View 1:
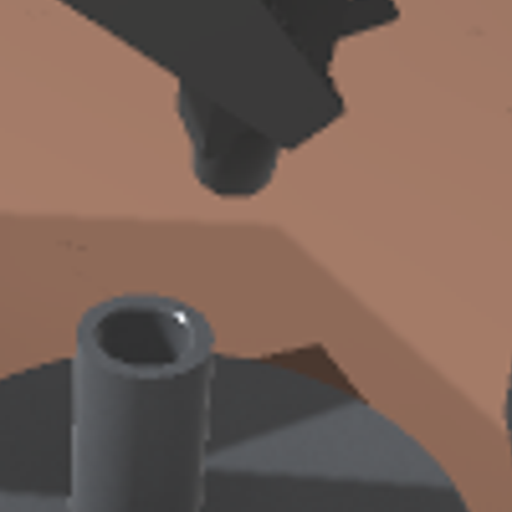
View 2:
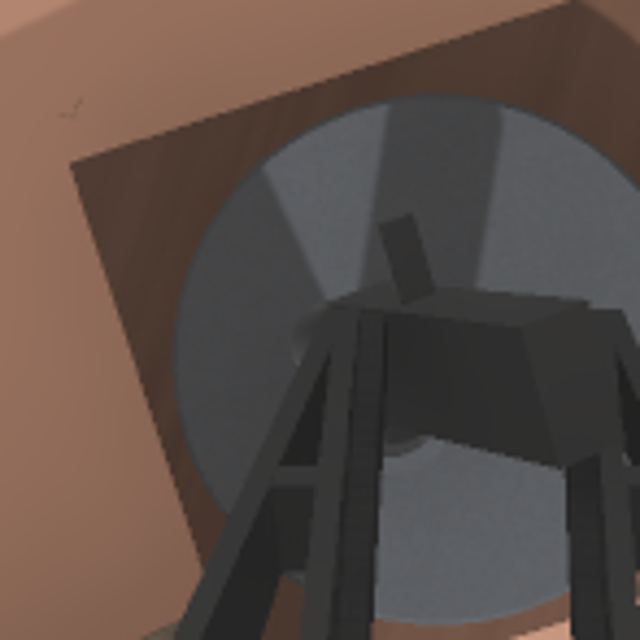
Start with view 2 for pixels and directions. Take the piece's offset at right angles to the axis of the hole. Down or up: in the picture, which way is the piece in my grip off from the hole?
up

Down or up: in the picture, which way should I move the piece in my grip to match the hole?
down

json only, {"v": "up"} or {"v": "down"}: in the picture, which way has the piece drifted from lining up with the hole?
{"v": "up"}

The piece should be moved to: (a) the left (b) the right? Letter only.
b

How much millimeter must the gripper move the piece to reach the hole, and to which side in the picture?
4 mm to the right

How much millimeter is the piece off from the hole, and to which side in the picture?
4 mm to the left

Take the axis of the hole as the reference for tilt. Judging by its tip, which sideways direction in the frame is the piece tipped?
Left

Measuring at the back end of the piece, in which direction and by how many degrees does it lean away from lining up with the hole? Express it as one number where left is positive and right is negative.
-29°

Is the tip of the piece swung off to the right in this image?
No.
